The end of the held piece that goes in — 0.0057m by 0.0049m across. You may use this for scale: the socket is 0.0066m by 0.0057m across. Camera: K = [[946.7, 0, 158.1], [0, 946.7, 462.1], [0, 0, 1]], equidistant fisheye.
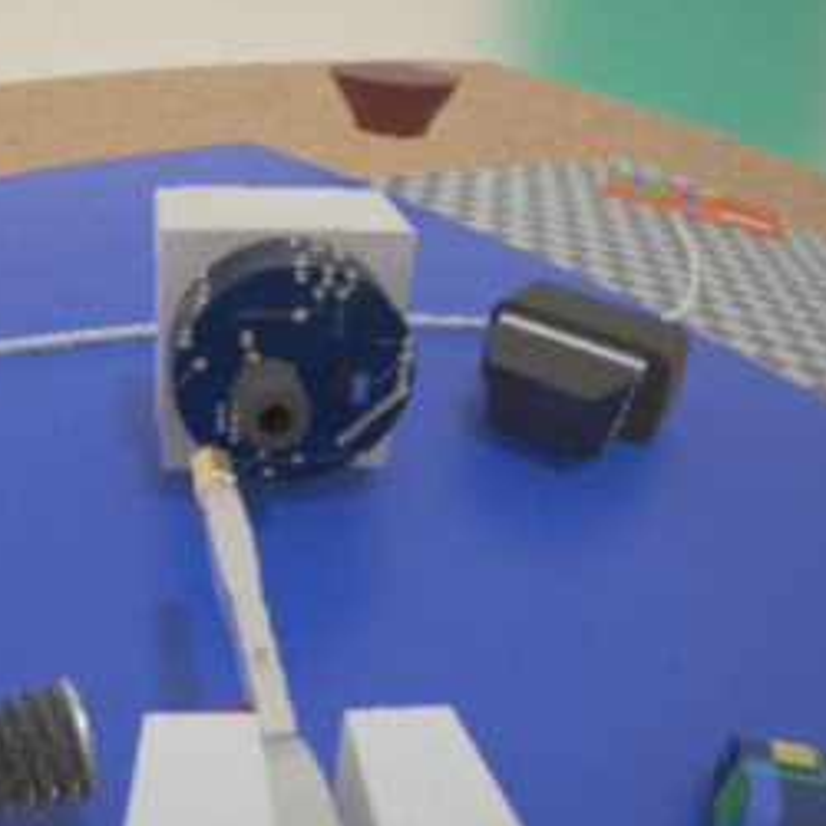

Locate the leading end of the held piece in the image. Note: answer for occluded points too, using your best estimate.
(209, 463)
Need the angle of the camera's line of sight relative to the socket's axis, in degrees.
31
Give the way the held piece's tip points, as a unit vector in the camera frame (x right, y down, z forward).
[-0.08, -0.50, 0.86]
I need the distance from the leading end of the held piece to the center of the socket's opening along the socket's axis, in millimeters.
21.7
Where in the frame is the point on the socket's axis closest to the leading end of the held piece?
(296, 496)
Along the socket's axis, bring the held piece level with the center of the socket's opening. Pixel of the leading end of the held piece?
(198, 389)
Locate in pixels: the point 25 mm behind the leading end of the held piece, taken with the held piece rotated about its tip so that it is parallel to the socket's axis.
(226, 578)
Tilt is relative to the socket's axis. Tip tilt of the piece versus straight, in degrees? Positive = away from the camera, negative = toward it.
+2°
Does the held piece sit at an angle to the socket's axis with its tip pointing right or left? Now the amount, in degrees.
3° left
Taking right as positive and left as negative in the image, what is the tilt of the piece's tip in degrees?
-3°
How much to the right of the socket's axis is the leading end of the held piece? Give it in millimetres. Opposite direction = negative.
-11.0
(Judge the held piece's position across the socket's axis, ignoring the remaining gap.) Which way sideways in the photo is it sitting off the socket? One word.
left
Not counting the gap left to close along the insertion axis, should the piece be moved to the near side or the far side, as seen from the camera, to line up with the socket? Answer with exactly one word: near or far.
far
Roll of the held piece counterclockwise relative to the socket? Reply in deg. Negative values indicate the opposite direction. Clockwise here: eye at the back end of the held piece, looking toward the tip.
5
